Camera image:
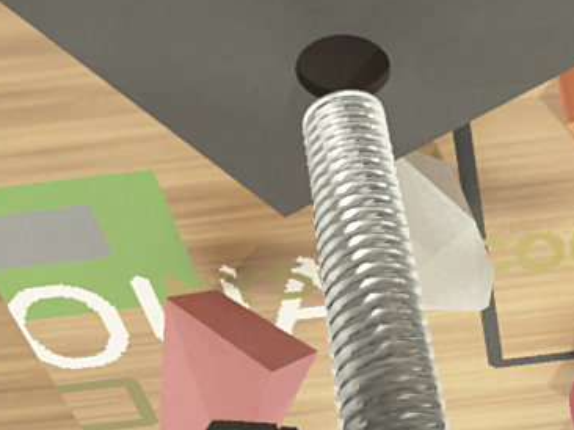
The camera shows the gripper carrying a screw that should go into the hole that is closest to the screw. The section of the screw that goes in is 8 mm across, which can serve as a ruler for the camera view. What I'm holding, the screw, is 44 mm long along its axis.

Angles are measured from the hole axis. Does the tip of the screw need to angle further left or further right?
Further right

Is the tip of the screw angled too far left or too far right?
Too far left

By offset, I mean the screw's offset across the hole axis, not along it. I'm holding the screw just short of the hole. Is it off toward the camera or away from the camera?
It's off away from the camera.

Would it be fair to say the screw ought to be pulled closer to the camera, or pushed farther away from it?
pulled

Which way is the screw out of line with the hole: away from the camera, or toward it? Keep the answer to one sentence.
It is out of line away from the camera.

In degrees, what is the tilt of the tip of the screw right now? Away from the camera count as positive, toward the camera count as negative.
-1.6°

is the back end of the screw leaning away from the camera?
yes

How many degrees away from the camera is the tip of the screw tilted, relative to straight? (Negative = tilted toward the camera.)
-1.6°
